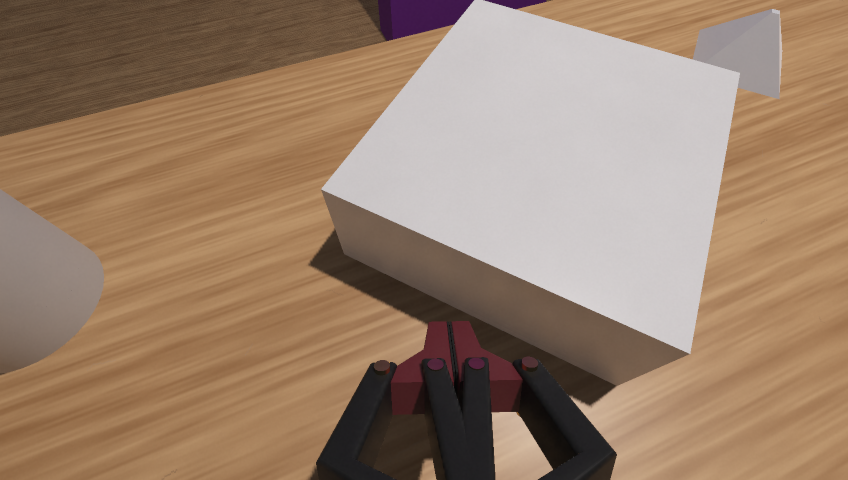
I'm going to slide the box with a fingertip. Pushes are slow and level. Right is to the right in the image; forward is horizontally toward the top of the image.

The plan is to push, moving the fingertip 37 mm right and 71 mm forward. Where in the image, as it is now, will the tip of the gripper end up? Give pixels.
[528, 174]

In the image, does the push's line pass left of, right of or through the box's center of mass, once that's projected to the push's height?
Through it

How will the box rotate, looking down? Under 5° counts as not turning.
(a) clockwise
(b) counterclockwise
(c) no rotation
c
